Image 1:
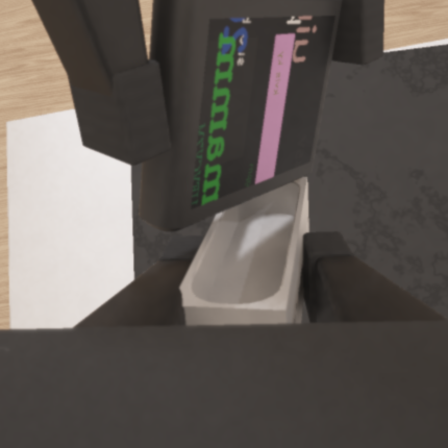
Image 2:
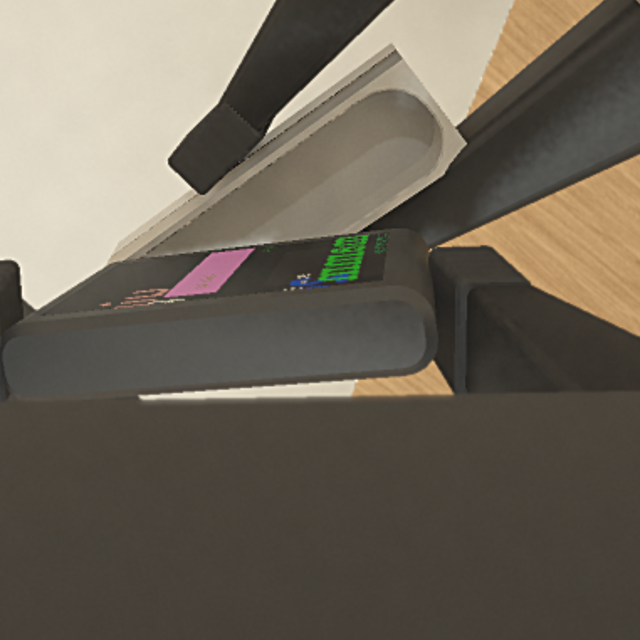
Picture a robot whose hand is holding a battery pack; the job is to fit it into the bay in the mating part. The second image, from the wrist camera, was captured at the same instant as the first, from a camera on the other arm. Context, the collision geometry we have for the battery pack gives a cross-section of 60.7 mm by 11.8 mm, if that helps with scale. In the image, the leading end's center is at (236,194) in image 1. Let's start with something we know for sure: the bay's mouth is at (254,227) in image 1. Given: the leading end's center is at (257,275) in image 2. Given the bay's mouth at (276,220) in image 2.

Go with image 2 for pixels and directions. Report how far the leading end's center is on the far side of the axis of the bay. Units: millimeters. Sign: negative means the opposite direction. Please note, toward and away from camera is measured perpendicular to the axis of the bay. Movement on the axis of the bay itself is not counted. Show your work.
Image 2: leading end at (257,275), bay at (276,220)
Image 1: leading end at (236,194), bay at (254,227)
Let g be the gap along the axis, d the offset away from image 2's camera, and s the offset to the right in image 2
s ≈ -2.3 mm
In image 2 it looks 10.4 mm out along the axis: 0.3 g + 0.95 d + 0.02 s = 10.4
In image 1 it looks 8.4 mm out along the axis: 0.91 g + 0.32 d - 0.25 s = 8.4
Solving: g = 5.3 mm, d = 9.3 mm
=> 9.3
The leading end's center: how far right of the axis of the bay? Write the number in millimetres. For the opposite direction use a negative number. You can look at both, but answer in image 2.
-2.3
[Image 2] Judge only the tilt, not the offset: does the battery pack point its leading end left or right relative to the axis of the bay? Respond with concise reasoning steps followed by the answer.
Leading end at (257,275)
30 mm back along its center line: (226,316)
If it were straight, that would be at (248,346)
The difference has a component of 25.1 px left
At about 6.63 px/mm, that's 25.1 / 6.63 = 3.8 mm
Its rear end leans asin(3.8 / 30) = 7° that way, so its leading end points right
=> Right
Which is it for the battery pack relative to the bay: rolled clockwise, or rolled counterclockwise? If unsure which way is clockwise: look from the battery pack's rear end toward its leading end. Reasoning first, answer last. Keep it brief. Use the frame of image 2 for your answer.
Across its leading end, its midline runs from (109,292) to (421,258)
Matched to the bay, that would run from (136,357) to (390,185)
So it's rolled about 27° clockwise
=> Clockwise
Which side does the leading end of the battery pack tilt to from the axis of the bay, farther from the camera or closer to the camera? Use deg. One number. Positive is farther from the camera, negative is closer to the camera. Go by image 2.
8
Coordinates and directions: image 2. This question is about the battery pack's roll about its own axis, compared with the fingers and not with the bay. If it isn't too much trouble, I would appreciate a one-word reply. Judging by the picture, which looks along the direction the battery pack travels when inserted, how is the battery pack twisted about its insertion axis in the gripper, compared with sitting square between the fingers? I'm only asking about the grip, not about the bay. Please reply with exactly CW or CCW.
CCW
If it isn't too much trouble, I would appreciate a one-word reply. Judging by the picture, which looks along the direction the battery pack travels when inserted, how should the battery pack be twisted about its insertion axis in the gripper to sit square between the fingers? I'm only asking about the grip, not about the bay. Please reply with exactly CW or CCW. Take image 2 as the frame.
CW
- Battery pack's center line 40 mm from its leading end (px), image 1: (257,29)
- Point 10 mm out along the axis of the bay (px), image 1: (251,187)
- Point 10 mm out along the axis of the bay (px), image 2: (274,237)
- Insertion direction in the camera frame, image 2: [0.17, -0.26, 0.95]
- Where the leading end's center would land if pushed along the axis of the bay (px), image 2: (258,265)
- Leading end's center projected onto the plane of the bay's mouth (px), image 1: (237,213)
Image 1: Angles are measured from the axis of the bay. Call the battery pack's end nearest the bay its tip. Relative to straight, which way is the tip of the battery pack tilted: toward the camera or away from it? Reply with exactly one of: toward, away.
away
